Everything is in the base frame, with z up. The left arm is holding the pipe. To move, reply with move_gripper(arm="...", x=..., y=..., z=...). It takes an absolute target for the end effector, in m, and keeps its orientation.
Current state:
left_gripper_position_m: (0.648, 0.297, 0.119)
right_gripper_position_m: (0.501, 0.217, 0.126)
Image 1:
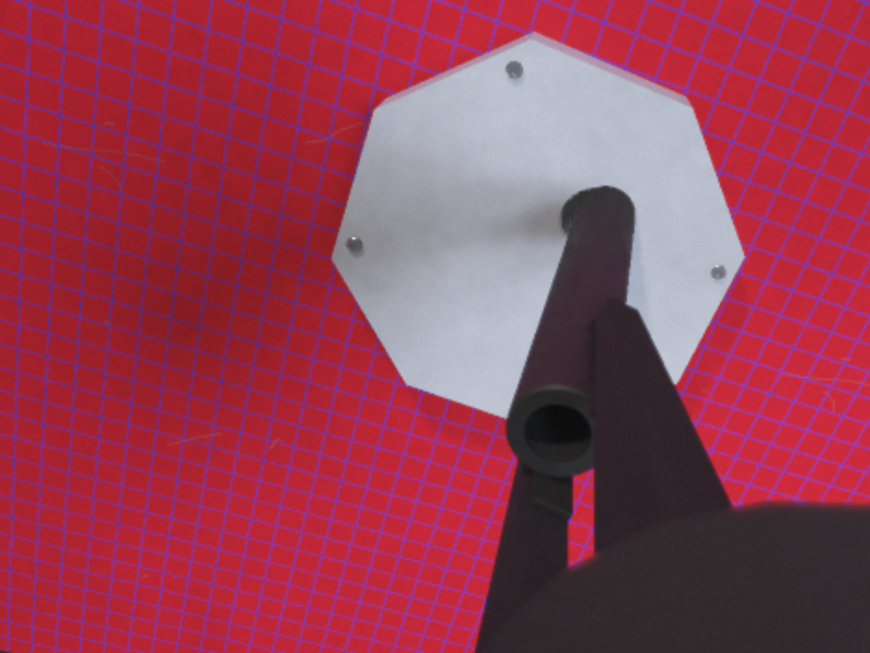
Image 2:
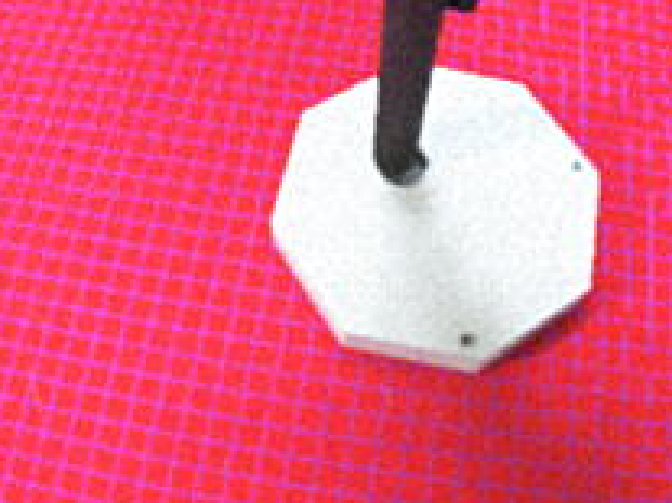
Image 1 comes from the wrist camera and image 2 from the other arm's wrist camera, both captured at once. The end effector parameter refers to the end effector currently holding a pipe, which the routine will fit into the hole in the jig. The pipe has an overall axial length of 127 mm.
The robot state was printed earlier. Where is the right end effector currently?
(0.501, 0.217, 0.126)
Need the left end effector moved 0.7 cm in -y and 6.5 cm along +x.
move_gripper(arm="left", x=0.713, y=0.290, z=0.119)
